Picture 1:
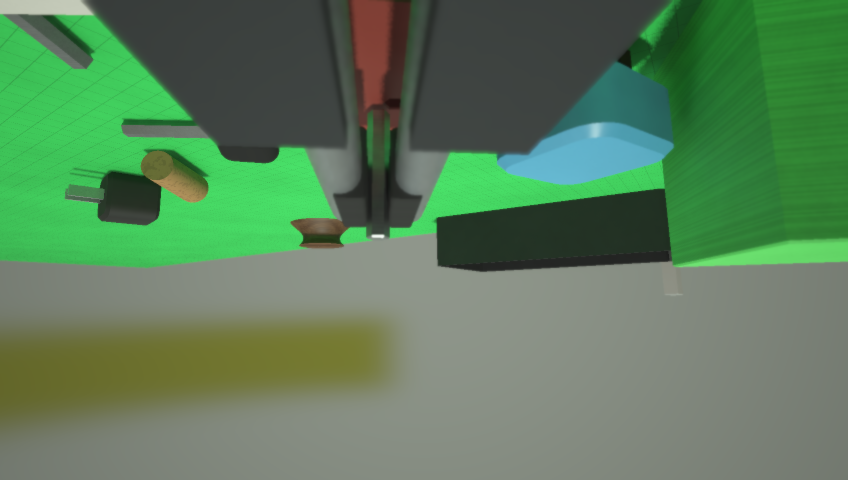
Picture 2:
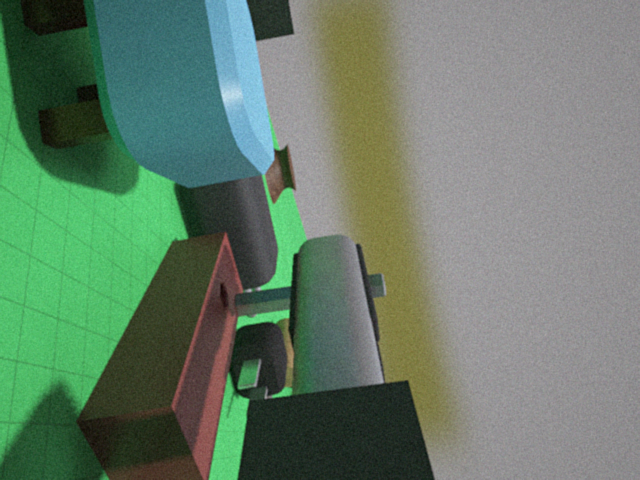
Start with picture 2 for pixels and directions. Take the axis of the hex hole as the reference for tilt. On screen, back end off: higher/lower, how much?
Lower, 2°
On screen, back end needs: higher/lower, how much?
Higher, 2°
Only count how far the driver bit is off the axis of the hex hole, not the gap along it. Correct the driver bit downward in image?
No
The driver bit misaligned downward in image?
Yes
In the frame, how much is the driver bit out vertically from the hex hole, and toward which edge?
3.2 mm, toward the bottom edge
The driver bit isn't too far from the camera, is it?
Yes, it is.
